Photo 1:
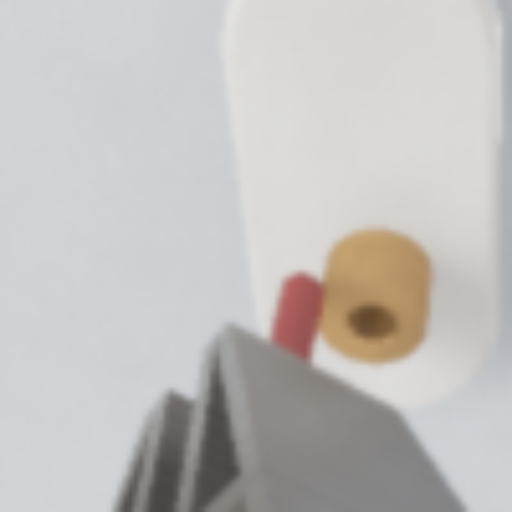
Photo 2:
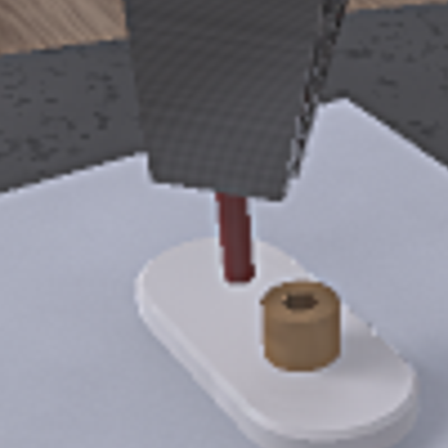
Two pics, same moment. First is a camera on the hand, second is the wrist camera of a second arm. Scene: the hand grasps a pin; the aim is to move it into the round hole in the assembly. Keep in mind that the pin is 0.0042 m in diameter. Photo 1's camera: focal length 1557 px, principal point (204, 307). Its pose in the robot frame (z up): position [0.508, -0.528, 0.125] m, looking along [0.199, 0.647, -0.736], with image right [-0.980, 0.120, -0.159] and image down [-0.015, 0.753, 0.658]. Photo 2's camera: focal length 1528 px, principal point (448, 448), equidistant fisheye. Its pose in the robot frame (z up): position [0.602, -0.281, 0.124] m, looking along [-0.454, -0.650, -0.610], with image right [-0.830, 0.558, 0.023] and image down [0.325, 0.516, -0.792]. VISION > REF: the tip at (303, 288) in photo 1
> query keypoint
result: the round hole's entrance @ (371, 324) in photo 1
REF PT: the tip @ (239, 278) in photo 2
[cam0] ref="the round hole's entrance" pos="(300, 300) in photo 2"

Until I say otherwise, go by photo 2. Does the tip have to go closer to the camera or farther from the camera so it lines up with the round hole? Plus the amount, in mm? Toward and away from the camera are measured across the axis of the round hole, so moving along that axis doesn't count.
closer, 3 mm
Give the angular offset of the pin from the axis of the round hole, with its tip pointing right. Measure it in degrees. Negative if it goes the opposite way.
2
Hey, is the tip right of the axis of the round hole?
no
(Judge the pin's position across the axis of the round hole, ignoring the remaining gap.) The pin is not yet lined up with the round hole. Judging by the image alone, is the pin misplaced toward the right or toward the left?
Toward the left
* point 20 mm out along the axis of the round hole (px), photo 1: (352, 484)
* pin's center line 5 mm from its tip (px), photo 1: (295, 324)
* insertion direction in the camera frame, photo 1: [0.16, -0.66, 0.74]
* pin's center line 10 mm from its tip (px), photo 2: (233, 211)
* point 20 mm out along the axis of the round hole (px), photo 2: (295, 165)
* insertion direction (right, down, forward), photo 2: [-0.02, 0.79, 0.61]
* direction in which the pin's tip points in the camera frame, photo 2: [0.01, 0.80, 0.60]
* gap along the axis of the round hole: 2 mm
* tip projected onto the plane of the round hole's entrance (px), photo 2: (240, 292)
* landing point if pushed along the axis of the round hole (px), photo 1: (306, 273)
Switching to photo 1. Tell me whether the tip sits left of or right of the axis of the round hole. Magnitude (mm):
left, 7 mm
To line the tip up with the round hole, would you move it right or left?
right
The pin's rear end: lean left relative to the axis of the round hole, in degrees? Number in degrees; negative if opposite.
1
